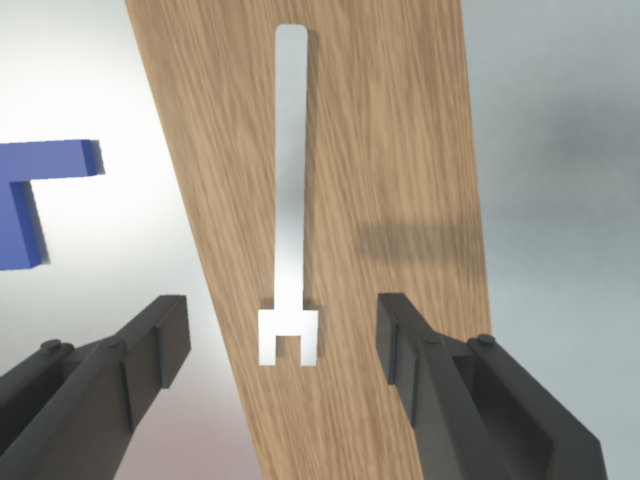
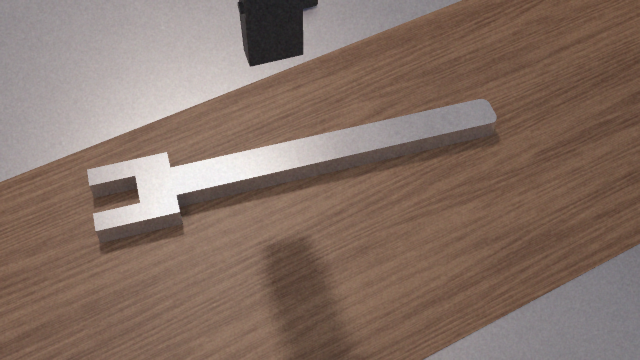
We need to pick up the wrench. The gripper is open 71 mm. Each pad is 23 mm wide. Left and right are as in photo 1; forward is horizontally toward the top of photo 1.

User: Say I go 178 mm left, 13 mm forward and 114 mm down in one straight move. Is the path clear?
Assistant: Yes.
